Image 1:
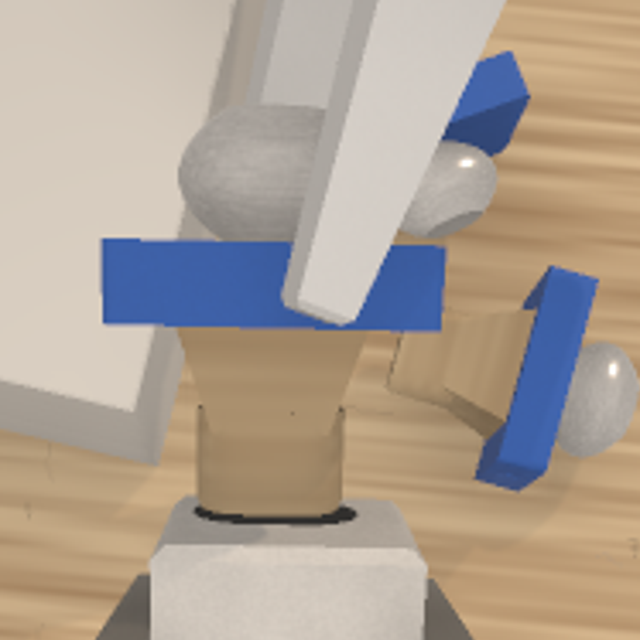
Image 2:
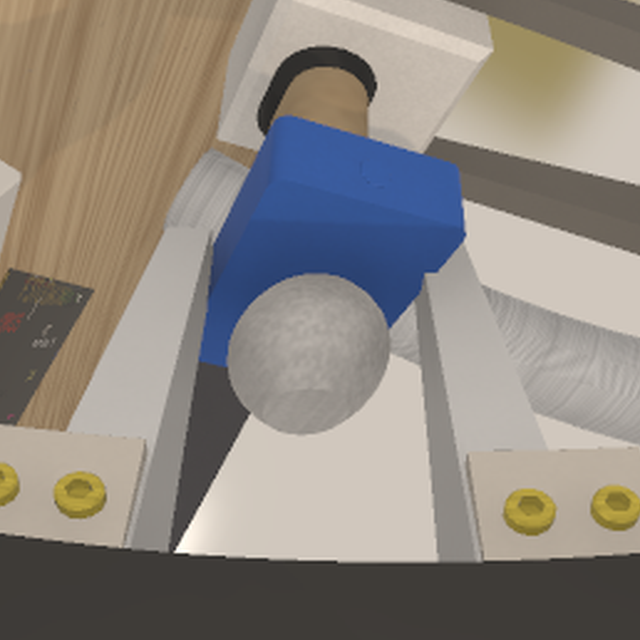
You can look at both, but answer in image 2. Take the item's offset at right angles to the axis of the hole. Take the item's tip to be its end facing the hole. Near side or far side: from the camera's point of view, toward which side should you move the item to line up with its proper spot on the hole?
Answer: Near side
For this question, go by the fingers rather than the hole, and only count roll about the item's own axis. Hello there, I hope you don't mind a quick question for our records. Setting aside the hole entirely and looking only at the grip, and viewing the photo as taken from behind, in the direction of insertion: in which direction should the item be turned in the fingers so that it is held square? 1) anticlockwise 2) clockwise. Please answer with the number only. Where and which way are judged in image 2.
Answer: 1
